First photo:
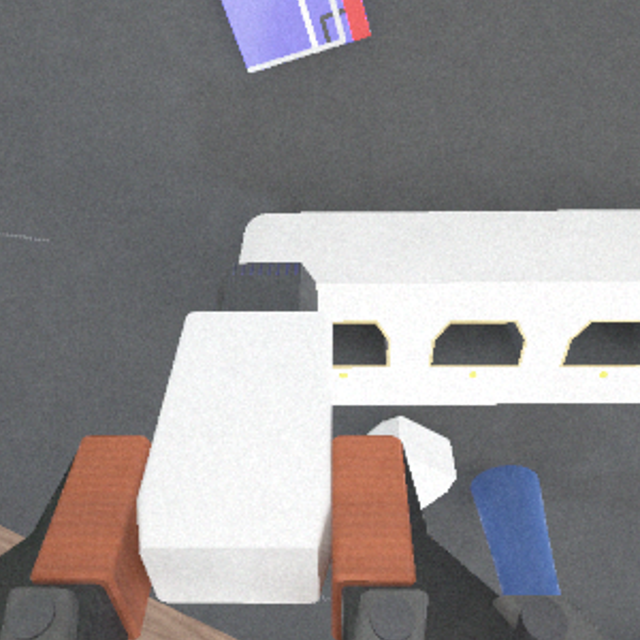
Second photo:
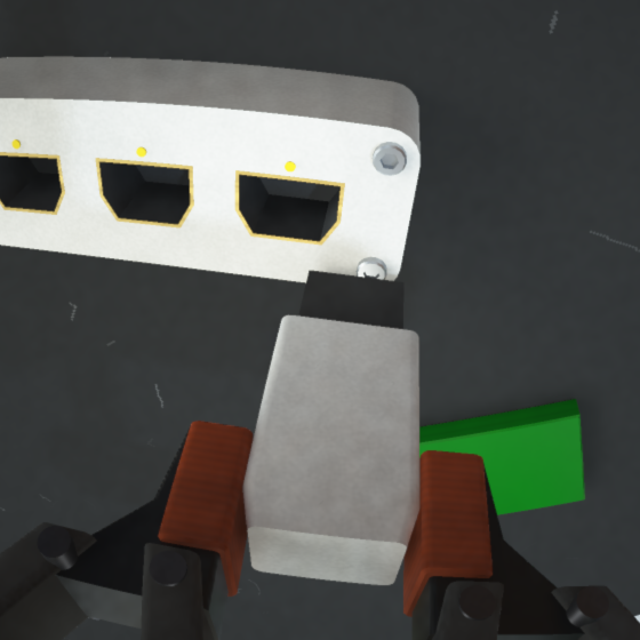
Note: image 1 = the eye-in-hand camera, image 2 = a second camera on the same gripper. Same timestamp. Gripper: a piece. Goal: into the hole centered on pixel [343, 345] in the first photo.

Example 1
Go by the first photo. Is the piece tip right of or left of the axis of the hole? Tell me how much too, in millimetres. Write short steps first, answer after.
Leading end at (268, 288), hole at (343, 345)
Gap along the axis ≈ 2.4 mm
Pushed straight in, it lands at (269, 280)
Its miss has a component of 76.4 px left
Scale that way ≈ 4.9 px/mm
Offset = 76.4 / 4.9 = 15.6 mm
Answer: Left, 15.6 mm
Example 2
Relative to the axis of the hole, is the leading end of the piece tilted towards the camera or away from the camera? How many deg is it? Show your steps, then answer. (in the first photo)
If it were straight, the piece would be seen about 39° from end-on
It's seen about 39° from end-on
Its rear end leans 39 - 39 = 0°
Answer: 0 degrees
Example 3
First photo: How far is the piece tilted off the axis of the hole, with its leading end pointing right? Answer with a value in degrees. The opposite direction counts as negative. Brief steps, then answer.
Leading end at (268, 288)
50 mm back along its center line: (239, 528)
If it were straight, that would be at (239, 528)
The difference has a component of 0.0 px left
At about 7.66 px/mm, that's 0.0 / 7.66 = 0.0 mm
Its rear end leans asin(0.0 / 50) = 0° that way
Answer: 0
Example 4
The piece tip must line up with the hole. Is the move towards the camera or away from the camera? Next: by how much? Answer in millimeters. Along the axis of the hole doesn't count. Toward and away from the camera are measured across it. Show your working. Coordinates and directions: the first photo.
The first photo: leading end at (268, 288), hole at (343, 345)
The second photo: leading end at (353, 299), hole at (287, 209)
Let g be the gap along the axis, d the offset away from the first photo's camera, and s the offset to the right in the first photo
s ≈ -15.6 mm
In the first photo it looks -11.3 mm out along the axis: 0.7 g + 0.72 d + 0.06 s = -11.3
In the second photo it looks 13.0 mm out along the axis: 0.53 g - 0.84 d + 0.14 s = 13.0
Solving: g = 2.3 mm, d = -16.6 mm
Answer: Away, 16.6 mm
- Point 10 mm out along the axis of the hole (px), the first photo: (344, 380)
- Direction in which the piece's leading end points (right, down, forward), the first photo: [0.01, -0.64, 0.77]
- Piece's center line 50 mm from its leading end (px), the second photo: (328, 519)
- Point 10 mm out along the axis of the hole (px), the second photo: (277, 238)
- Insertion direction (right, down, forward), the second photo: [0.01, -0.64, 0.77]
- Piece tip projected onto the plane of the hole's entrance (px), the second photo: (354, 292)
